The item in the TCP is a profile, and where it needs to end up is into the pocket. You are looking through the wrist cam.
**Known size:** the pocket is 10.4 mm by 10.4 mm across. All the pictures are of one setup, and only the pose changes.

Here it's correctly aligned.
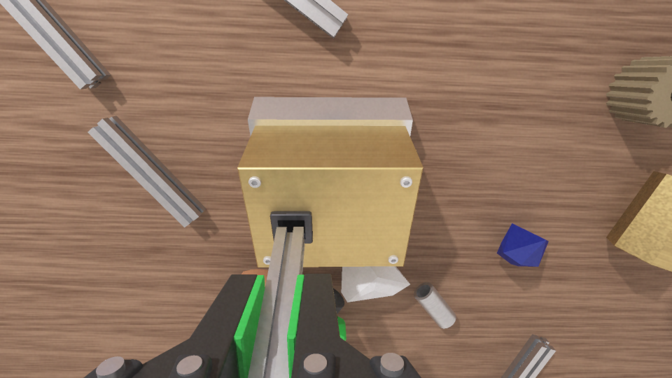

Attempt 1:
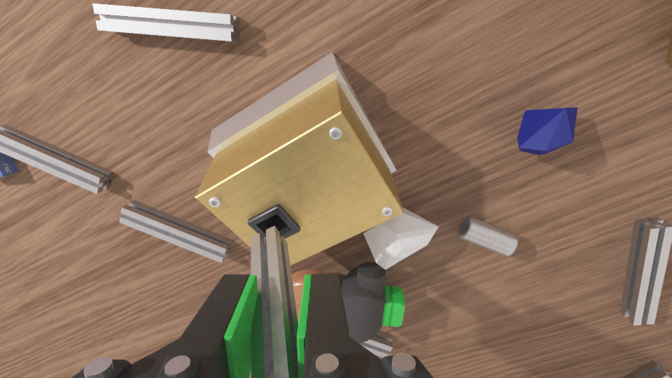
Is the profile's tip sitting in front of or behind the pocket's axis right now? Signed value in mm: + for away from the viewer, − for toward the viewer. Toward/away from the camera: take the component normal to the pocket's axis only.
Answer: -1.0
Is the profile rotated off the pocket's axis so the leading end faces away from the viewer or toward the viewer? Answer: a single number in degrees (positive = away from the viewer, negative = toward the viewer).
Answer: 4
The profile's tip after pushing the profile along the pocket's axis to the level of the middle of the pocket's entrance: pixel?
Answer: [271, 225]
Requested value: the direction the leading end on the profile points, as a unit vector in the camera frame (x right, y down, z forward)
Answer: [-0.22, -0.55, 0.80]
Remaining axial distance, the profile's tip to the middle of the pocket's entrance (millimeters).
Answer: 8.3 mm

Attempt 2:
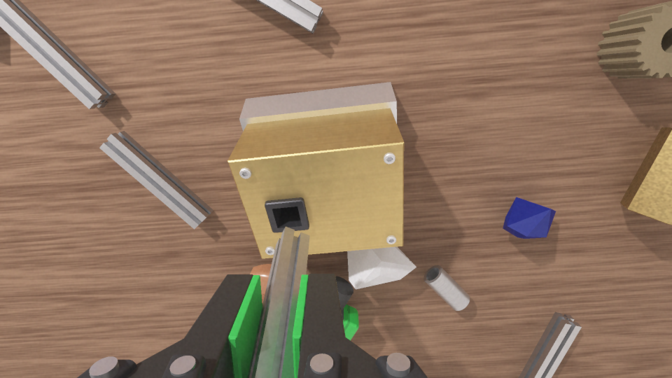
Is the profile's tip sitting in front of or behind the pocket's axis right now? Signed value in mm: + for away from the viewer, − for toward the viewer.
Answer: 1.9
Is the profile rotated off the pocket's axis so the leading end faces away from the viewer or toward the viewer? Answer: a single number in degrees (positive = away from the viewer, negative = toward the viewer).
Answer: 2
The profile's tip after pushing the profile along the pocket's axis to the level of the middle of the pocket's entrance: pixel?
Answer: [295, 222]
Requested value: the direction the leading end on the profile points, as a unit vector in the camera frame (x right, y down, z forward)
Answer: [-0.01, -0.55, 0.84]
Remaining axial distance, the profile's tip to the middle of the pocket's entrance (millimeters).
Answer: 10.5 mm

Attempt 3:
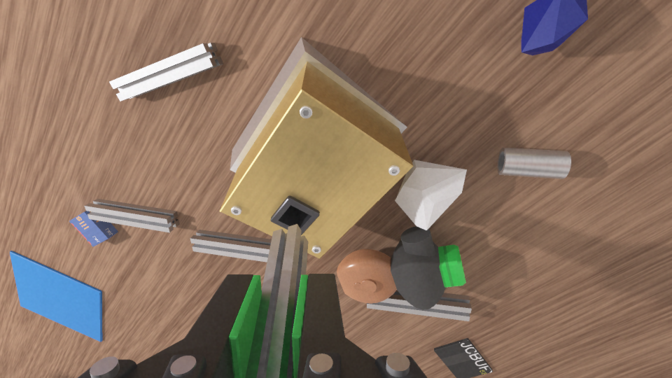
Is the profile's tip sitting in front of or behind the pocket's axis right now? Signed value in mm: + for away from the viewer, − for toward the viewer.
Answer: -3.7
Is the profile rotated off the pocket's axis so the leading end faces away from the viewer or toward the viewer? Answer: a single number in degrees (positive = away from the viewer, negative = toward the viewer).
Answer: 0
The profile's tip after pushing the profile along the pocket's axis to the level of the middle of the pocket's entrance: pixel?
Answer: [294, 211]
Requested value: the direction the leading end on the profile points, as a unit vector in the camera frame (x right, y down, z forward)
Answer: [-0.02, -0.60, 0.80]
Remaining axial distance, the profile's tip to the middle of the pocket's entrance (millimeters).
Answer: 15.0 mm

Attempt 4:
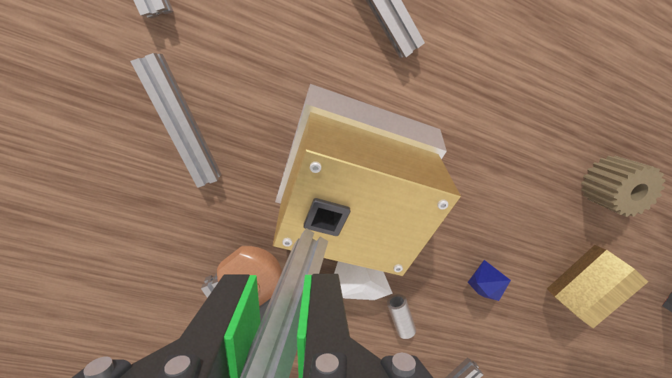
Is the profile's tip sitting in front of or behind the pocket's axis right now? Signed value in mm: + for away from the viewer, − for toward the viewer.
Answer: 2.5
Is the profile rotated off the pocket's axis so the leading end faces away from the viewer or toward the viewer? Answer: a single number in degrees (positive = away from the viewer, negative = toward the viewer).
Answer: 5
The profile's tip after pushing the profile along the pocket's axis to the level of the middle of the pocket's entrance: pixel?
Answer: [312, 224]
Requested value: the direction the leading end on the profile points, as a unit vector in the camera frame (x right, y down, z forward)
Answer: [0.16, -0.51, 0.85]
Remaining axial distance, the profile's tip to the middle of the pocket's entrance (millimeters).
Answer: 10.7 mm
